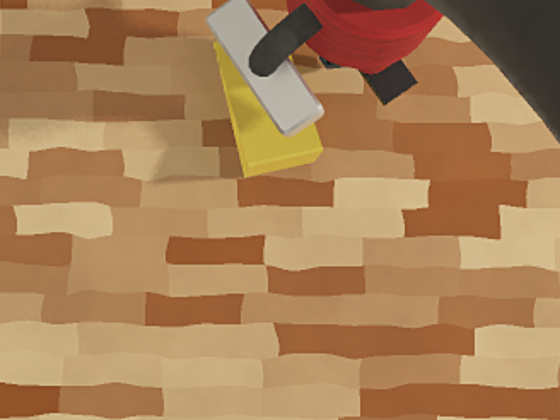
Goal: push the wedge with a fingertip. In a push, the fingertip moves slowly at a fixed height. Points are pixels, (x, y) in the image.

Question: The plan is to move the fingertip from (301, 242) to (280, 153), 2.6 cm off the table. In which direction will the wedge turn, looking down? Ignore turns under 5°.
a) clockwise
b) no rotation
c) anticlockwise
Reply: b

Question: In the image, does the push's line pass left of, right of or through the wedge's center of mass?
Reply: Through it

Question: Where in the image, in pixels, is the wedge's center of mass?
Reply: (269, 117)
